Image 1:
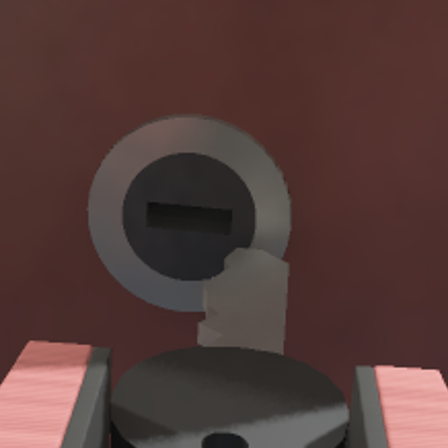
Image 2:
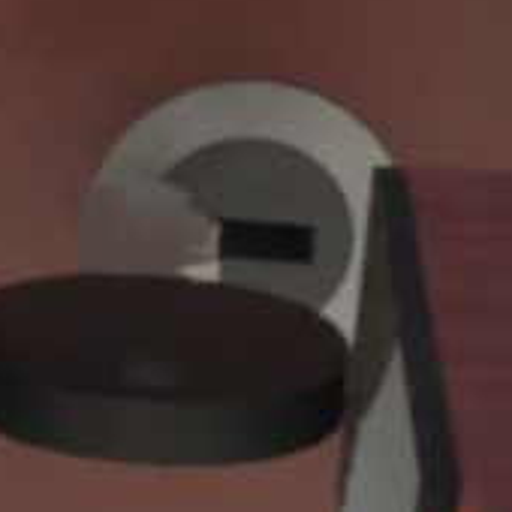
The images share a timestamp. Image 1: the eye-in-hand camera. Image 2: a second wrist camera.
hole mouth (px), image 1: [188, 218]
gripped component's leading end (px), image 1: [248, 258]
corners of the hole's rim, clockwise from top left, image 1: [147, 201], [232, 209], [230, 235], [145, 226]
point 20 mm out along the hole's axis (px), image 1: [170, 291]
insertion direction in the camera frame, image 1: [0.08, -0.48, 0.87]
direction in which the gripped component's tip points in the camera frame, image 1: [0.08, -0.53, 0.84]
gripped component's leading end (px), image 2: [148, 198]
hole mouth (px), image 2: [246, 239]
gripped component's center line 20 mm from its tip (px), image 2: [149, 288]
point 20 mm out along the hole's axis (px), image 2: [260, 352]
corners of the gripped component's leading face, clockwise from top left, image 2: [130, 180], [169, 182], [167, 216], [128, 213]
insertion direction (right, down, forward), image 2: [0.01, -0.34, 0.94]
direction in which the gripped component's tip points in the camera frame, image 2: [0.01, -0.28, 0.96]
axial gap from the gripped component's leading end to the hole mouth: 2.1 mm
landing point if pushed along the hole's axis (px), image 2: [148, 188]
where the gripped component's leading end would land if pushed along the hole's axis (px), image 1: [249, 251]
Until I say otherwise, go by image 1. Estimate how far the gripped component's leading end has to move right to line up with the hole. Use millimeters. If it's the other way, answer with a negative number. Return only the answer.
-7.3
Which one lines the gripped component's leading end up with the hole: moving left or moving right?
left
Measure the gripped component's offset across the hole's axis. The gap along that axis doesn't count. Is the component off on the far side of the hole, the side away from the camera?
Yes
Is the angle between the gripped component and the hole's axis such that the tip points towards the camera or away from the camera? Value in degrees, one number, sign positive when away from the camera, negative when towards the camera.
-4
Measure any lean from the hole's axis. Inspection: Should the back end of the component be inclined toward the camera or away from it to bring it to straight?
The back end should be inclined 4° toward the camera.
